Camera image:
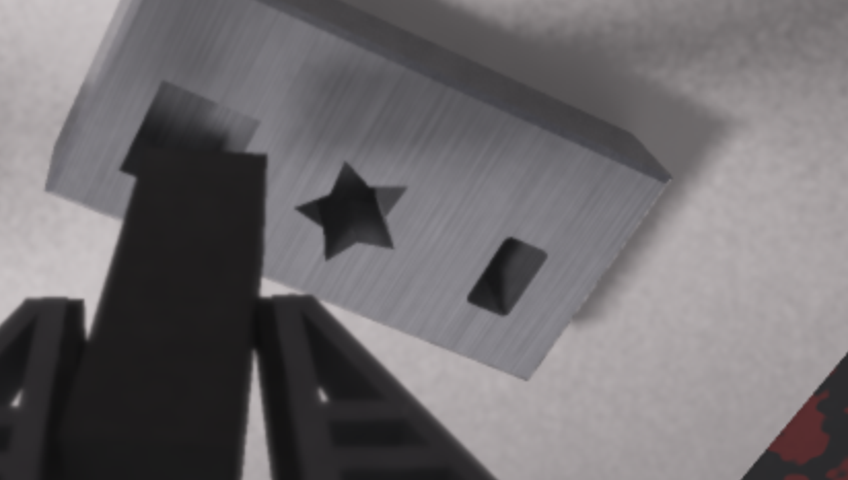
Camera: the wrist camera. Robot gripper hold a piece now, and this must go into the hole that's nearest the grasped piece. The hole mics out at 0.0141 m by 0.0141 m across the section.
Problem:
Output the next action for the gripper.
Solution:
Tilt the piece's rear end 8° right and 4° to the near side, pivoting on its tip. Turn it 25° clockwise, as seen from its rear end. Move the piece 1.7 mm left and 2.8 mm to the far side. Then slide it straight in.
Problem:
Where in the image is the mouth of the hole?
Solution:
(189, 146)
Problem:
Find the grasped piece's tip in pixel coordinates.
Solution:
(206, 201)
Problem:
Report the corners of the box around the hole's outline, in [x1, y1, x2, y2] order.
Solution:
[118, 79, 261, 209]
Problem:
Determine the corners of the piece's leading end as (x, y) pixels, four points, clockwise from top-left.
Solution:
(145, 145), (267, 152), (264, 254), (148, 247)
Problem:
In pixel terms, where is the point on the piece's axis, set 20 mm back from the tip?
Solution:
(185, 307)
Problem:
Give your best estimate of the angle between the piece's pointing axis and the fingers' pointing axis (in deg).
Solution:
9°
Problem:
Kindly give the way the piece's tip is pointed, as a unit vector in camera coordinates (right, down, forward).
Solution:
[0.11, -0.49, 0.87]
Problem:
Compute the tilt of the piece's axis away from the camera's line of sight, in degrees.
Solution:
32°
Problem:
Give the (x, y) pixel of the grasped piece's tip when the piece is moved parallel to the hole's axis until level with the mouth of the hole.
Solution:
(200, 126)
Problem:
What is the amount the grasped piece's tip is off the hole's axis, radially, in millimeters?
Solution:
3.2 mm
